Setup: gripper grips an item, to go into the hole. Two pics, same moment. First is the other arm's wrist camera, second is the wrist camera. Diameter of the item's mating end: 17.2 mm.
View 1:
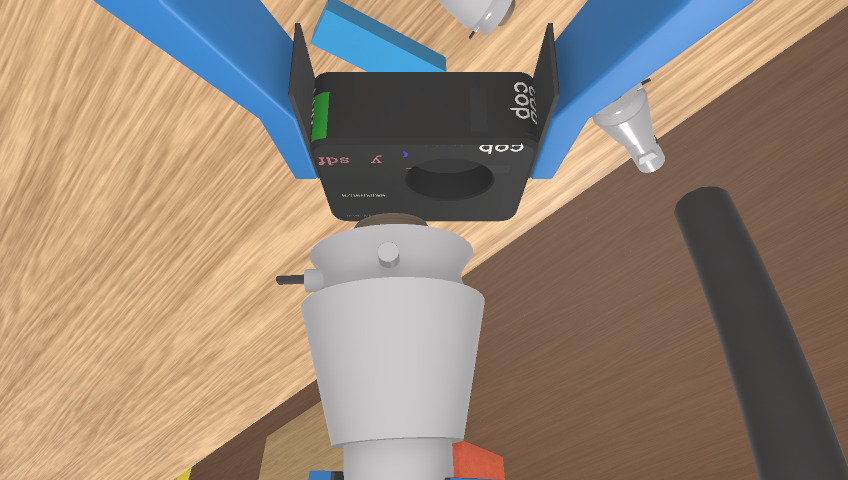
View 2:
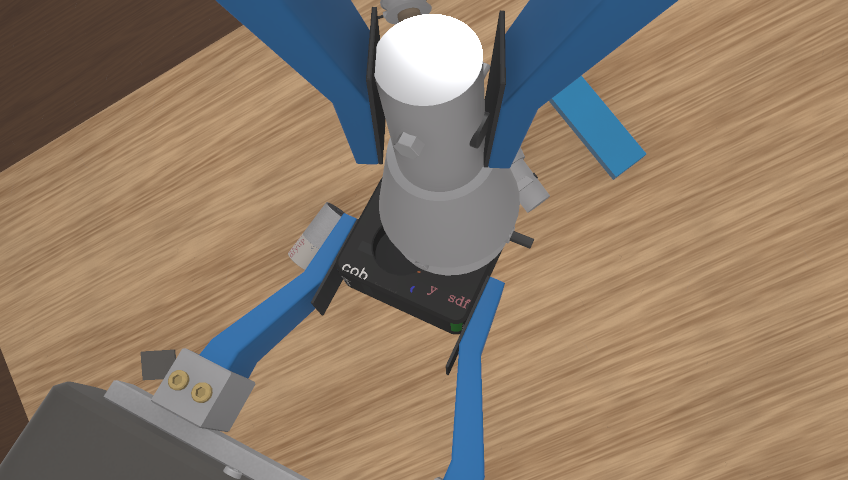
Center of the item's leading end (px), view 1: [391, 229]
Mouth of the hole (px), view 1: [448, 181]
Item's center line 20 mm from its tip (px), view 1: [394, 316]
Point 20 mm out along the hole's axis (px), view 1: [450, 271]
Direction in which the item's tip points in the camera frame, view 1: [-0.05, -0.92, 0.39]
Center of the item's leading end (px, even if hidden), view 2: [452, 226]
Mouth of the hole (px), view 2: [402, 245]
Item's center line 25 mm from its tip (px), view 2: [446, 189]
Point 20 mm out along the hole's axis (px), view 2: [396, 220]
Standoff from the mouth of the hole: 6.7 mm
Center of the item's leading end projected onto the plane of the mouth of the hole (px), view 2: [452, 234]
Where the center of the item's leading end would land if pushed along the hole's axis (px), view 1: [391, 201]
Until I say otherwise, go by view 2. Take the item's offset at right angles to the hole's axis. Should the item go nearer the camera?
Yes
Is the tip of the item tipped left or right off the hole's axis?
Right
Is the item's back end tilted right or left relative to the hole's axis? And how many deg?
Left, 3°
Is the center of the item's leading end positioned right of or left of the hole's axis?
Right
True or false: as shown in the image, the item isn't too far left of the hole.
True
